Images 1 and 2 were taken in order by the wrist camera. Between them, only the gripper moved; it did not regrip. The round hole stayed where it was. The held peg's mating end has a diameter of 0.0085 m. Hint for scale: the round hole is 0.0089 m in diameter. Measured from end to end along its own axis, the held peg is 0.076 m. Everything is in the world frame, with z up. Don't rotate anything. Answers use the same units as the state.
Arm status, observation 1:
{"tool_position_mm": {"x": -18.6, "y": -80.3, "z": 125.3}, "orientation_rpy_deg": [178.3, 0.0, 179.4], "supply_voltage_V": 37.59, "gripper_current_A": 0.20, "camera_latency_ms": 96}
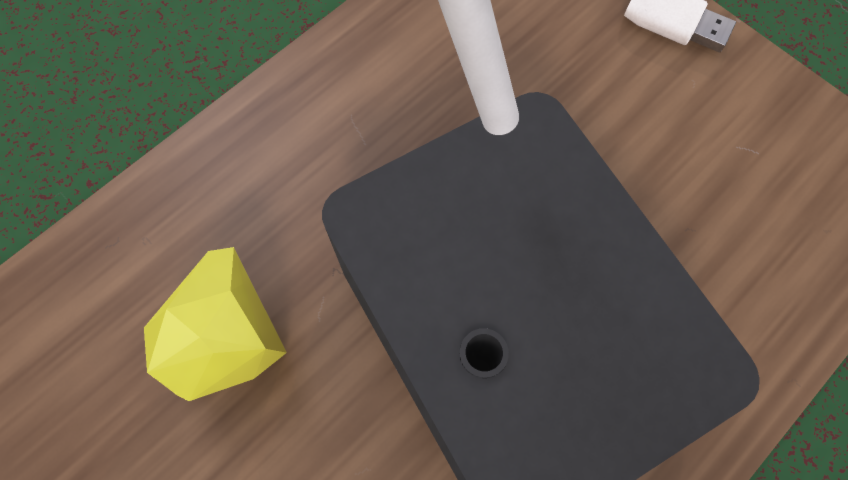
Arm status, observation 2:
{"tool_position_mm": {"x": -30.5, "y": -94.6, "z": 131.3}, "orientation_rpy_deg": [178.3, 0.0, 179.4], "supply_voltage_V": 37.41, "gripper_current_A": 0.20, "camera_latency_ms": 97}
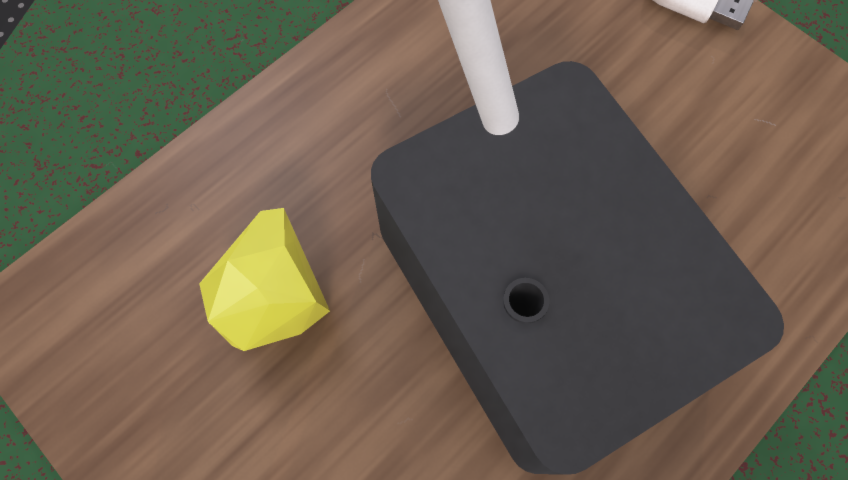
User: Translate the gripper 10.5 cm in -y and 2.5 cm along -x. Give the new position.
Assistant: {"x": -55.5, "y": -199.6, "z": 131.3}
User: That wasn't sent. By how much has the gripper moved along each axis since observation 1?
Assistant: {"x": -11.9, "y": -14.3, "z": 6.0}
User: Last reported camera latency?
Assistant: 97 ms
